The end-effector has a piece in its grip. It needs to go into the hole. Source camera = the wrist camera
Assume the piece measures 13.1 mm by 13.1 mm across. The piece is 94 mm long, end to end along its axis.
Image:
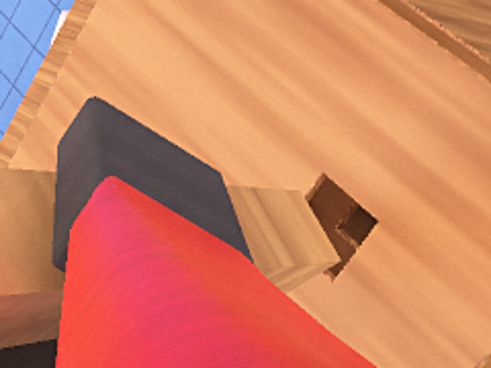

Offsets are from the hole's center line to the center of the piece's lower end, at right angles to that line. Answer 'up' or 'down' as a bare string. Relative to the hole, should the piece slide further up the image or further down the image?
up
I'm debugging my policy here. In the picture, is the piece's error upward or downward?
Downward
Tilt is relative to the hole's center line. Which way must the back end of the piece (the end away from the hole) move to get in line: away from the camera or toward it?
Away from the camera
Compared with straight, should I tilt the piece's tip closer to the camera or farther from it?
Closer to the camera.
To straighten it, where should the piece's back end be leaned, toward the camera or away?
It should be leaned away from the camera.
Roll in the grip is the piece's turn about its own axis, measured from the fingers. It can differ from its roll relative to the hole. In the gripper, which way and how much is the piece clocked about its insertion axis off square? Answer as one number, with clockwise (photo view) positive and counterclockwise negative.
19°
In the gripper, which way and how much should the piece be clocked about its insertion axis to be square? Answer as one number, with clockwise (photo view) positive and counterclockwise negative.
-19°
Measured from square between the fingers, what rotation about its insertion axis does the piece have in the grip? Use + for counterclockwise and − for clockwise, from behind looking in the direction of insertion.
-19°
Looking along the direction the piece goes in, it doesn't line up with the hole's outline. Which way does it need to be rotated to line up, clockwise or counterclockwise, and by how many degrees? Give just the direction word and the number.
counterclockwise 19
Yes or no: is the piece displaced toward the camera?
Yes
